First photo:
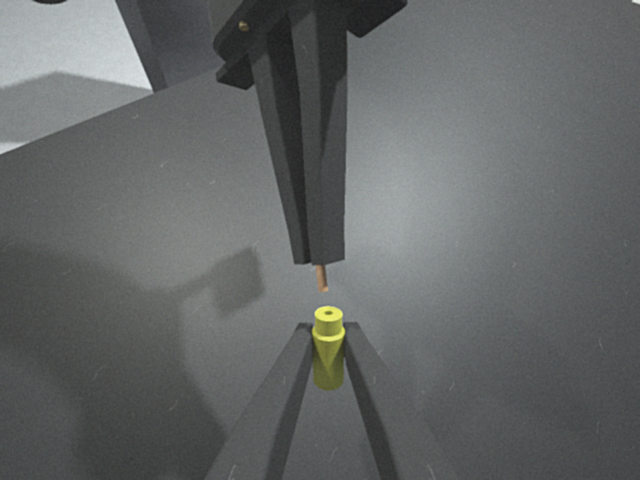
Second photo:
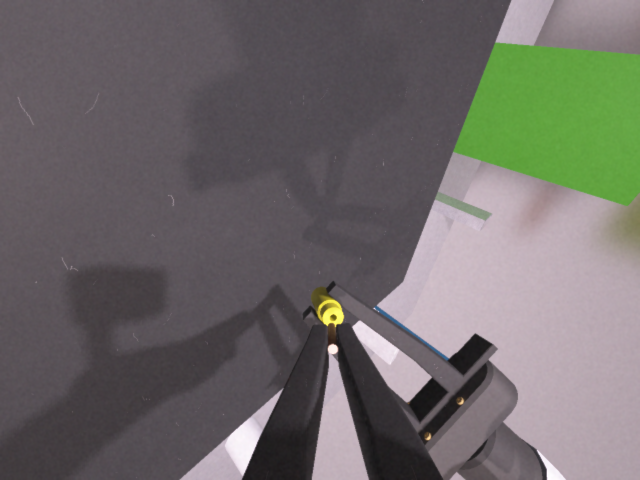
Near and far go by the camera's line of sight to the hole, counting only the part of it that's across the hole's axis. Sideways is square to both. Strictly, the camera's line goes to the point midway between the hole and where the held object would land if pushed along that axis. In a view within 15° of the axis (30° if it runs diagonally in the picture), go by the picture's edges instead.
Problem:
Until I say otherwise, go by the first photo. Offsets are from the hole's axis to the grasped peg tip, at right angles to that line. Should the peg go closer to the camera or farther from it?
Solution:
Closer

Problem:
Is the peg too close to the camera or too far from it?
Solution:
Too far

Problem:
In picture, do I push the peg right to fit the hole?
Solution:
Yes

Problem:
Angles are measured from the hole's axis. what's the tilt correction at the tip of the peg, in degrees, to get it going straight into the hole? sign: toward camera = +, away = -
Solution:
-11°

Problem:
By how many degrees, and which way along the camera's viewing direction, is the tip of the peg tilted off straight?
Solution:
11° toward the camera

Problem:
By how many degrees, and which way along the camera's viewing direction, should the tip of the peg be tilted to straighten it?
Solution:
11° away from the camera

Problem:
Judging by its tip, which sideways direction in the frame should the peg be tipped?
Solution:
Left

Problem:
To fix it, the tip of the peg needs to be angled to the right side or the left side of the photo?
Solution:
It needs to be angled to the left side.
